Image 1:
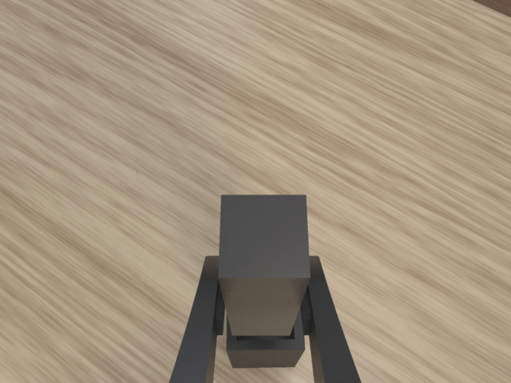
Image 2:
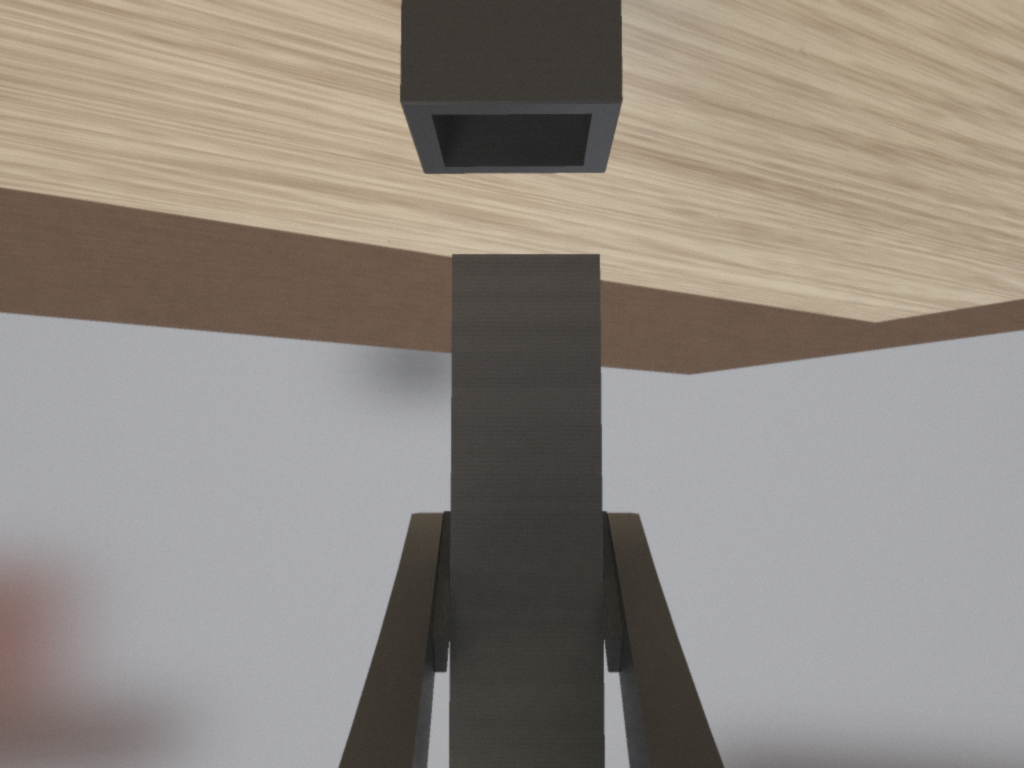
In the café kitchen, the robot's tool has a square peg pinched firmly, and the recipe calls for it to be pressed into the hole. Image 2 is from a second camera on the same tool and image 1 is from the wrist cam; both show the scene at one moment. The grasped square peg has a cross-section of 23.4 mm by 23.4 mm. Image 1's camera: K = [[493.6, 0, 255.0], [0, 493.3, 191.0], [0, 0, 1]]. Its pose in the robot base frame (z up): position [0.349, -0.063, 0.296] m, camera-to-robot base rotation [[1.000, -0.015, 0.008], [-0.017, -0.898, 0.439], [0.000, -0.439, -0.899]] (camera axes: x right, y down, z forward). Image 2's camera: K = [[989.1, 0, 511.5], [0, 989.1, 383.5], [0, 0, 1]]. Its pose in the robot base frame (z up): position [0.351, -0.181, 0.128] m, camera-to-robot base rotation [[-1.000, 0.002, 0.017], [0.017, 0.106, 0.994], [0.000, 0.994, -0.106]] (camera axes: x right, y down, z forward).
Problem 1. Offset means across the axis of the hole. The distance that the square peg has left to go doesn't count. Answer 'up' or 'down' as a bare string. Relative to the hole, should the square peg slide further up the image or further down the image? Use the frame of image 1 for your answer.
up
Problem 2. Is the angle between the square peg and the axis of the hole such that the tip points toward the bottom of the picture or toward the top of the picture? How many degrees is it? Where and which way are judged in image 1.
0°
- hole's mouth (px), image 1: (264, 310)
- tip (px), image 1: (260, 306)
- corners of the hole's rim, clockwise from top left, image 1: (236, 283), (291, 282), (294, 339), (236, 340)
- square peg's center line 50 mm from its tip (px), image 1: (262, 271)
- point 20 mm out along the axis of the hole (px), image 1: (265, 300)
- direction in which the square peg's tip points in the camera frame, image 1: [0.00, 0.44, 0.90]
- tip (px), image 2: (525, 270)
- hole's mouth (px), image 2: (512, 142)
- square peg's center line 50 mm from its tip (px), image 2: (525, 568)
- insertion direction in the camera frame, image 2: [0.00, -0.99, 0.11]
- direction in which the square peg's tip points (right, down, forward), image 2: [0.00, -0.99, 0.11]
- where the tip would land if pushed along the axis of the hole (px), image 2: (524, 134)
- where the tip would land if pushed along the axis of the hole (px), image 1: (260, 318)
